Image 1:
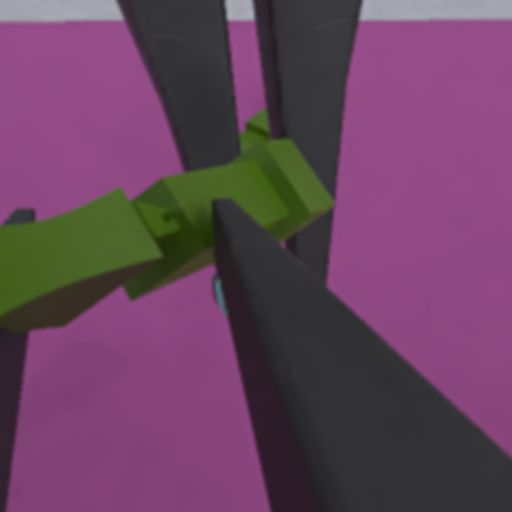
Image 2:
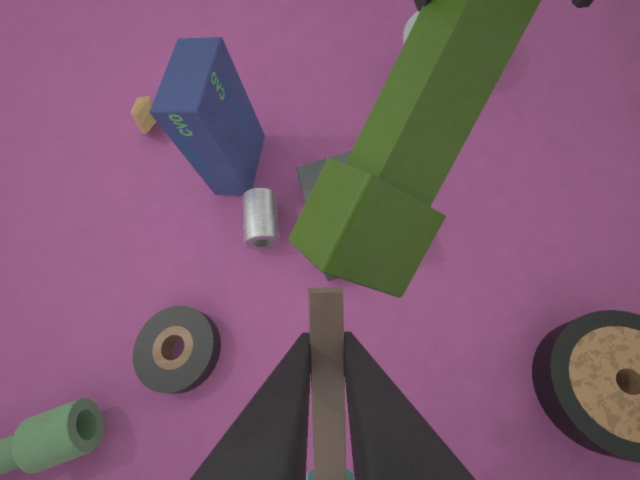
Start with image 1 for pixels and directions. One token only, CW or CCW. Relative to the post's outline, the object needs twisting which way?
CW
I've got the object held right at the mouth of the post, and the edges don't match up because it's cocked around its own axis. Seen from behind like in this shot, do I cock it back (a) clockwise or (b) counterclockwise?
a
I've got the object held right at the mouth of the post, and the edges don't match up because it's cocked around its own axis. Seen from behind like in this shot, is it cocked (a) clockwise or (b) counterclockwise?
b
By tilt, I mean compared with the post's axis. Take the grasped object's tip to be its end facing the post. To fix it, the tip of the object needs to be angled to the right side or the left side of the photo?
It needs to be angled to the left side.
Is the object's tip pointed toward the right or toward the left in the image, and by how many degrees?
Toward the right, 27.5°
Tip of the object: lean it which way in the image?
Left
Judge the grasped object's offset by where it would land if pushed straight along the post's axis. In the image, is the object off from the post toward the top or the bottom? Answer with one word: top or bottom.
top
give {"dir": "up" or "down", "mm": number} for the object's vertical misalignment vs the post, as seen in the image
{"dir": "up", "mm": 27.2}
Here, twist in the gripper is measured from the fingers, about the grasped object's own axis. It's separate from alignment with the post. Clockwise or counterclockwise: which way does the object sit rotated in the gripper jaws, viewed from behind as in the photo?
Counterclockwise
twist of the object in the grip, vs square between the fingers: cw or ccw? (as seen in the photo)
ccw
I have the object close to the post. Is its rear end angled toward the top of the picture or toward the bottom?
Bottom
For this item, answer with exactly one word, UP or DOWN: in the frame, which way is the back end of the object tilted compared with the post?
DOWN
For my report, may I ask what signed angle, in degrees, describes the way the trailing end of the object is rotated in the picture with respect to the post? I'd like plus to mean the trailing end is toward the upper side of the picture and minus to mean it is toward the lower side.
-2.9°
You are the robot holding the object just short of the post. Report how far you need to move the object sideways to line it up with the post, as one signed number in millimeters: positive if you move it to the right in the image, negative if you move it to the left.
+5.5 mm
